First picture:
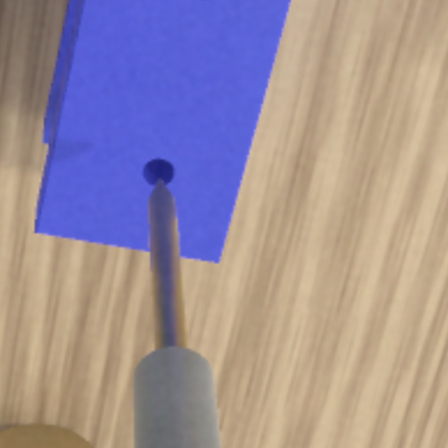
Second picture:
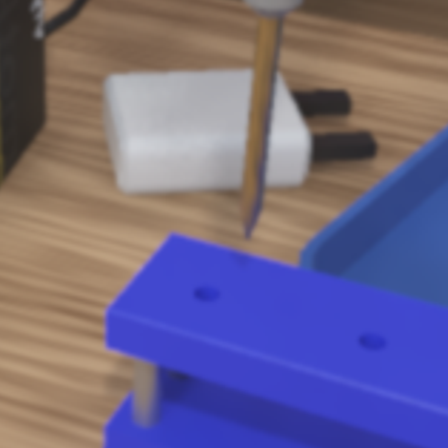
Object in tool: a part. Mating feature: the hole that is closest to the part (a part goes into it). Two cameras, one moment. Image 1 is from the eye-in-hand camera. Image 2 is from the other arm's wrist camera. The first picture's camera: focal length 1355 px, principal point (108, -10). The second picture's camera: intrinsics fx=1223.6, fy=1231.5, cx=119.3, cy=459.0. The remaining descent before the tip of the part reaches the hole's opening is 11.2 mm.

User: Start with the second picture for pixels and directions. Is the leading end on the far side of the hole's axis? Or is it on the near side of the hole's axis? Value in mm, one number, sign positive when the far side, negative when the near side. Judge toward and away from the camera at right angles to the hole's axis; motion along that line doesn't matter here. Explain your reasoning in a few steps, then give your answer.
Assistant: The second picture: leading end at (247, 238), hole at (206, 293)
The first picture: leading end at (160, 180), hole at (158, 172)
Let g be the gap along the axis, d the offset away from the second picture's camera, and s the offset to the right in the second picture
s ≈ 5.6 mm
In the second picture it looks 8.9 mm out along the axis: 0.82 g + 0.57 d - 0.01 s = 8.9
In the first picture it looks 0.1 mm across the axis (right is positive): -1.0 d - 0.07 s = 0.1
Solving: g = 11.3 mm, d = -0.5 mm
=> -0.5

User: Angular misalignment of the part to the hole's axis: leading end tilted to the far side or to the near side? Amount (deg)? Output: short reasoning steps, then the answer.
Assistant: If it were straight, the part would be seen about 58° from end-on
It's seen about 58° from end-on
Its rear end leans 58 - 58 = 0°
=> 0°

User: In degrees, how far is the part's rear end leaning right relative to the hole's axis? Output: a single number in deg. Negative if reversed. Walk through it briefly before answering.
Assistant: Leading end at (247, 238)
30 mm back along its center line: (267, 49)
If it were straight, that would be at (267, 49)
The difference has a component of 0.0 px left
At about 7.3 px/mm, that's 0.0 / 7.3 = 0.0 mm
Its rear end leans asin(0.0 / 30) = 0° that way
=> 0
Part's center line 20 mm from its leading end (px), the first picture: (166, 276)
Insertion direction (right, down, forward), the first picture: [0.00, -0.40, 0.92]
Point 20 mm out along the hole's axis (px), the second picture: (215, 182)
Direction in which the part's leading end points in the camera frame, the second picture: [-0.02, 0.74, 0.67]
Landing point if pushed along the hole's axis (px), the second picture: (241, 298)
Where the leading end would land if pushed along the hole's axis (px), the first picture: (157, 135)
